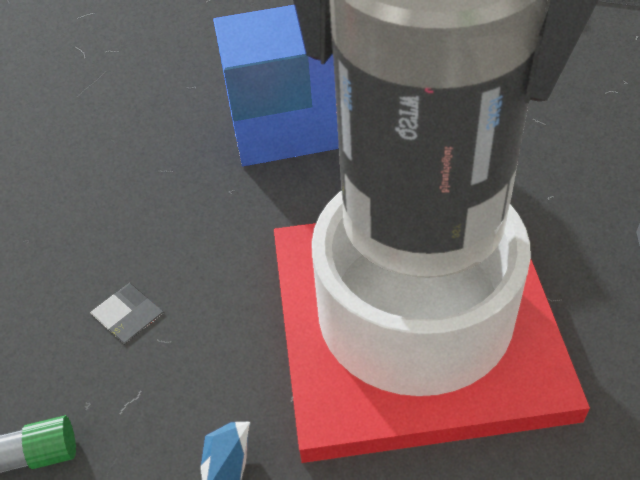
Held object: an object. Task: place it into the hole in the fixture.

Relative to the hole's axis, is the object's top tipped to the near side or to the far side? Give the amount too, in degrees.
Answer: 0 degrees
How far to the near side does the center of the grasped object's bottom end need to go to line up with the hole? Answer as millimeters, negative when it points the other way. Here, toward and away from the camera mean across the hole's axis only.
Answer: 2
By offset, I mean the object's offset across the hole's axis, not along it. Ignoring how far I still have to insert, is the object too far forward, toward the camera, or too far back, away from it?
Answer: It's too far back.
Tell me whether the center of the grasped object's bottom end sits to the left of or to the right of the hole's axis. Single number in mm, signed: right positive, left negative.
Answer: 1
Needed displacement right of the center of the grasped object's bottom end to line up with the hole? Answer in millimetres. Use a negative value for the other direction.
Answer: -1
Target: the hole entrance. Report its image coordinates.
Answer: (419,241)
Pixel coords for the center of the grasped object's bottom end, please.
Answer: (423,218)
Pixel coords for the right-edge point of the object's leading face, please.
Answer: (497,222)
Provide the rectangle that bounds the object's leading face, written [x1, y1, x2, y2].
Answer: [350, 167, 497, 276]
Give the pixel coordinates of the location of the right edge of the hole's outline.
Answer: (509,247)
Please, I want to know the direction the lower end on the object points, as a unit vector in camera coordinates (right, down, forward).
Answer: [0.06, 0.65, 0.76]
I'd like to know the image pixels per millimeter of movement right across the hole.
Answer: 3.6
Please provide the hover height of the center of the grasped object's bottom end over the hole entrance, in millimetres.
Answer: 8 mm
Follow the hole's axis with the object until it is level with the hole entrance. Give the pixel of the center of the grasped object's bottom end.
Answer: (422,236)
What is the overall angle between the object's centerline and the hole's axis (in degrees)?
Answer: 0 degrees
